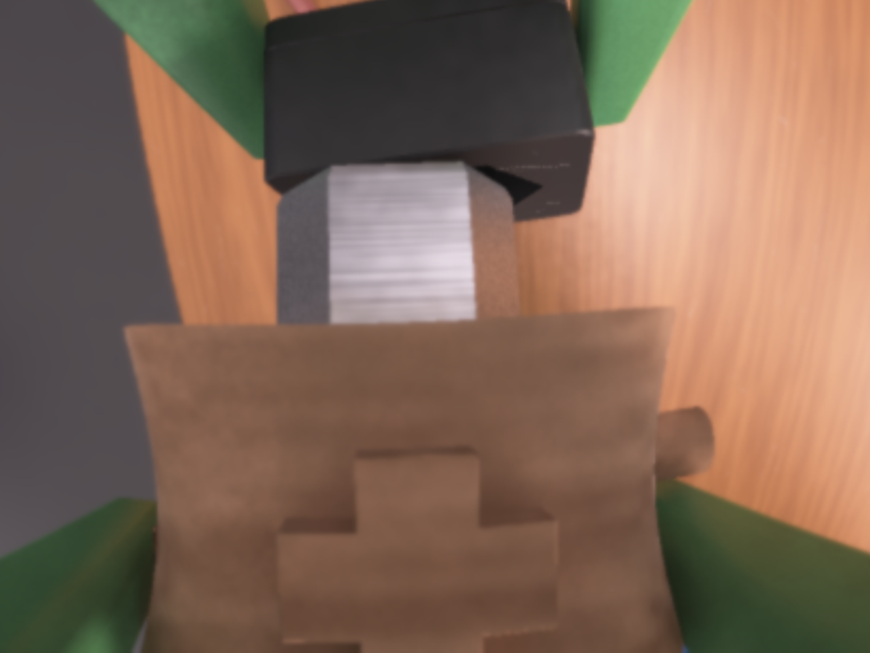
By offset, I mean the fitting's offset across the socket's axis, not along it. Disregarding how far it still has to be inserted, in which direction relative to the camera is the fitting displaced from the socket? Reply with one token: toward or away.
toward

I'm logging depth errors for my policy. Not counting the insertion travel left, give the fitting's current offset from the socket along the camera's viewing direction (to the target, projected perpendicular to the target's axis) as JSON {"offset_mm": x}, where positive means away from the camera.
{"offset_mm": -15.9}

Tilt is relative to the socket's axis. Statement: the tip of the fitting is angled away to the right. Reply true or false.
true

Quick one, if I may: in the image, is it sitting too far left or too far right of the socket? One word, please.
left

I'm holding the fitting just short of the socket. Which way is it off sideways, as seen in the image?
Left.

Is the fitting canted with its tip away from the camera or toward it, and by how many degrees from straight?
Tip toward the camera, 3°
